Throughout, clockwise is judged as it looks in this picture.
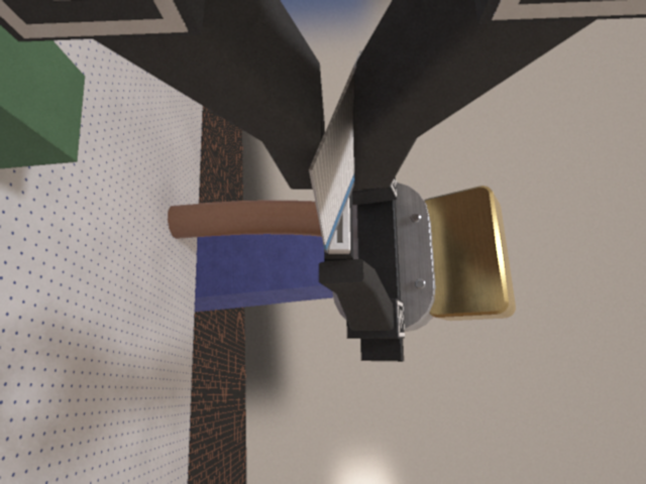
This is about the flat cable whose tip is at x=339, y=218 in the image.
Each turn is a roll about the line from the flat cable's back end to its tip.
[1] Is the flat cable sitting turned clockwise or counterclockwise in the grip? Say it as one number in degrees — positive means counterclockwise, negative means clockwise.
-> -21
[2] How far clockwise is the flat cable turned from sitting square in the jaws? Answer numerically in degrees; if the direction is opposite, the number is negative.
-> 21
